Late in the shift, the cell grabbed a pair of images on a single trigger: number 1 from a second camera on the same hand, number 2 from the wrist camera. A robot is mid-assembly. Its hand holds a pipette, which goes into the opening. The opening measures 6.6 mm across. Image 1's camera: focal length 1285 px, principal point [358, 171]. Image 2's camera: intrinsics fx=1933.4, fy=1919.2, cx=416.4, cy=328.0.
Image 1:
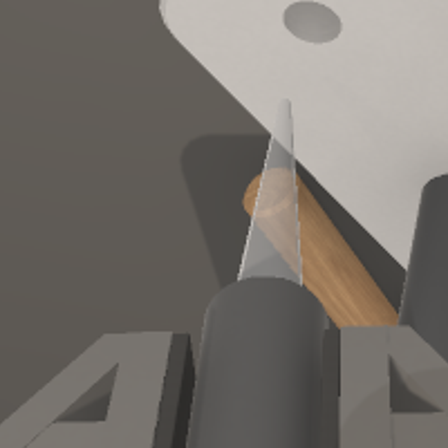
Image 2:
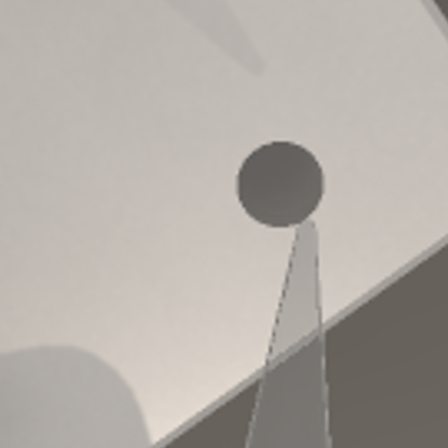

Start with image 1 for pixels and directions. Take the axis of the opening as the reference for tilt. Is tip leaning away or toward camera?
away
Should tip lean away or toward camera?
toward
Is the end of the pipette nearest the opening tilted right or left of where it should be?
left
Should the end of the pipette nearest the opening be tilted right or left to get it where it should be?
right
